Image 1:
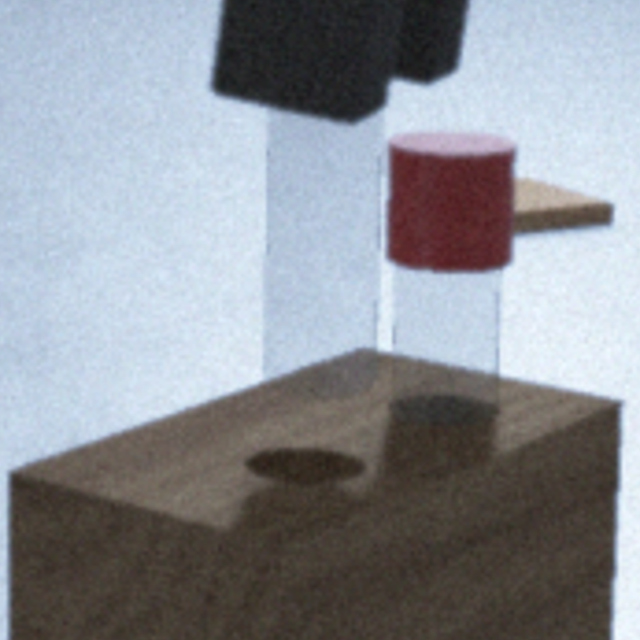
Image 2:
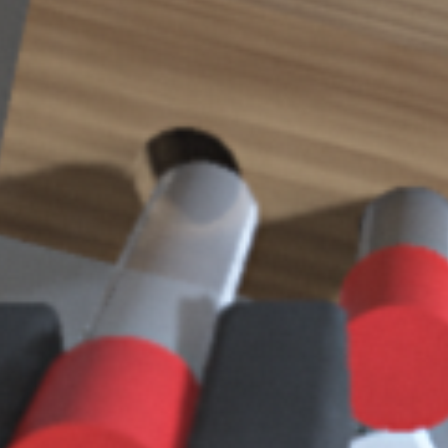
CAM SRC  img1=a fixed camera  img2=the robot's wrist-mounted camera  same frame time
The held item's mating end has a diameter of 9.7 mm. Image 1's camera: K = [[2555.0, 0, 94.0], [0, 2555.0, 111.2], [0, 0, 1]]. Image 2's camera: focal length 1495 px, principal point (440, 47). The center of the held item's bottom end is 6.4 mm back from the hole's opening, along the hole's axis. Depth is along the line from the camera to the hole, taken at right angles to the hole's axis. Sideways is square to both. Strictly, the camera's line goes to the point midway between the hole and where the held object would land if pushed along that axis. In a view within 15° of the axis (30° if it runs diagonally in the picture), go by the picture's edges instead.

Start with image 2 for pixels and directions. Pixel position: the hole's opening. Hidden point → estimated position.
(187, 177)
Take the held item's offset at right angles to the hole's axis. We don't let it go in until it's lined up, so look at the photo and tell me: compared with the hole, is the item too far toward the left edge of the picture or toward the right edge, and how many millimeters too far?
Toward the right edge, 2.5 mm
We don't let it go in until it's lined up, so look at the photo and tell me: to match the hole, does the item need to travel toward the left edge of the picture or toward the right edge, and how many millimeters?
Toward the left edge, 2.5 mm
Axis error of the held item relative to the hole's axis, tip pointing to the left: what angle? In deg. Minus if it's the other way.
0
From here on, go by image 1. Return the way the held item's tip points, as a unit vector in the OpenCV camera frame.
[-0.01, 0.99, 0.17]
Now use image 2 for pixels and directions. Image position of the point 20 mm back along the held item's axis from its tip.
(161, 313)
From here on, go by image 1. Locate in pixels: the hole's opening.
(305, 465)
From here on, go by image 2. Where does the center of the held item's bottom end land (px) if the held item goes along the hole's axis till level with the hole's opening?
(215, 179)
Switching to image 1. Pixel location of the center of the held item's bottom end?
(319, 385)
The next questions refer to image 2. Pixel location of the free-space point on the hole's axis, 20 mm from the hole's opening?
(144, 273)
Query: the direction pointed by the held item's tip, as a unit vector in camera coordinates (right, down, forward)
[0.02, -0.32, 0.95]
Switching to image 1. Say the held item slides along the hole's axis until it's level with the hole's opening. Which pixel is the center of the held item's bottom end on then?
(318, 456)
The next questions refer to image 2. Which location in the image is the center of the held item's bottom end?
(204, 207)
